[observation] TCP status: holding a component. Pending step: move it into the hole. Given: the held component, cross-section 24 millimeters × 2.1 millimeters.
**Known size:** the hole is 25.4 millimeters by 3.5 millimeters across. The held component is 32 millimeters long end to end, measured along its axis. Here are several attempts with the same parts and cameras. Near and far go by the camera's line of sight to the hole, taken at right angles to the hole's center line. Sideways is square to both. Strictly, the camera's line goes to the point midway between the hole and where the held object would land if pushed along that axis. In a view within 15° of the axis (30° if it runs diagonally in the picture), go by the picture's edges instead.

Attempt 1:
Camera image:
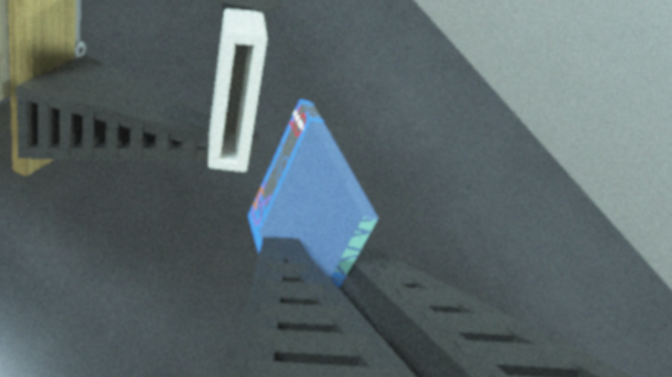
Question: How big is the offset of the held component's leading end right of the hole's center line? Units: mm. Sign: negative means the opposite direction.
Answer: +6.6
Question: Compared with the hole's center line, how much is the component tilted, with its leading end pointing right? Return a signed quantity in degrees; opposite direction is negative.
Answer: -8
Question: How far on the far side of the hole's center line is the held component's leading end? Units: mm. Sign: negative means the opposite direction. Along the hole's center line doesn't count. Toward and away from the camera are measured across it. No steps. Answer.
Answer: +2.2
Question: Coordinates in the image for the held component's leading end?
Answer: (278,161)

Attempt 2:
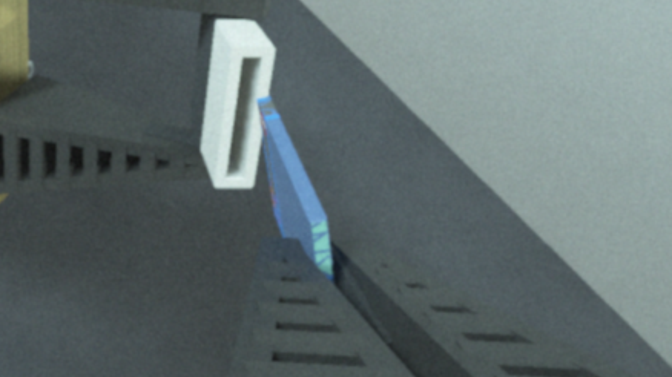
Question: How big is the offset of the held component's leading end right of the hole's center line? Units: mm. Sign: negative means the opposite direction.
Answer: +1.4
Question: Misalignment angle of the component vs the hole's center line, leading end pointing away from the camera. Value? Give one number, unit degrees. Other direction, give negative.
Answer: 0
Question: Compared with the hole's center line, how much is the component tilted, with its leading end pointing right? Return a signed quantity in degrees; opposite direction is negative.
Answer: +4
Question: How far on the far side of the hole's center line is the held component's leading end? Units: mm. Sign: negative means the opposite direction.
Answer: +1.4
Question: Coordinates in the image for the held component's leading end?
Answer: (271,157)

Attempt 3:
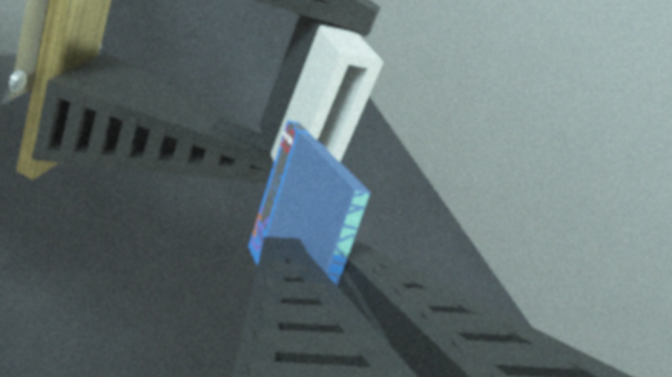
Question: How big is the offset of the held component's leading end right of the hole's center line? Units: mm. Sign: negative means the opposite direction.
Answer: -13.4
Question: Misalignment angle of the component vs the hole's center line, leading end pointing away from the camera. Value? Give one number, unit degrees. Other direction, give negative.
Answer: +9
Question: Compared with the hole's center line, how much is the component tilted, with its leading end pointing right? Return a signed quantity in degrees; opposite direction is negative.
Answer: -6
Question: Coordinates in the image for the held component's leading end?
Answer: (273,185)

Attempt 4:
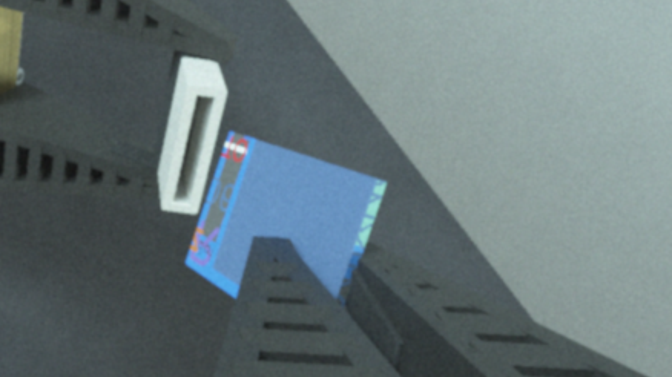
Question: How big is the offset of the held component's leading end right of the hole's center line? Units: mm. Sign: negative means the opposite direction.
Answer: +1.7
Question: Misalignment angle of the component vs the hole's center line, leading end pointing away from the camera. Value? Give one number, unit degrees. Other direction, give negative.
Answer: +10
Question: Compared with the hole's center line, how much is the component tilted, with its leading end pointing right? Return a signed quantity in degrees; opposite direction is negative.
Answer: -29
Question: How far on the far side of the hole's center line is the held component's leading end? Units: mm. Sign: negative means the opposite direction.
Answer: -3.3
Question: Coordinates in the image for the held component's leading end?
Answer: (211,198)
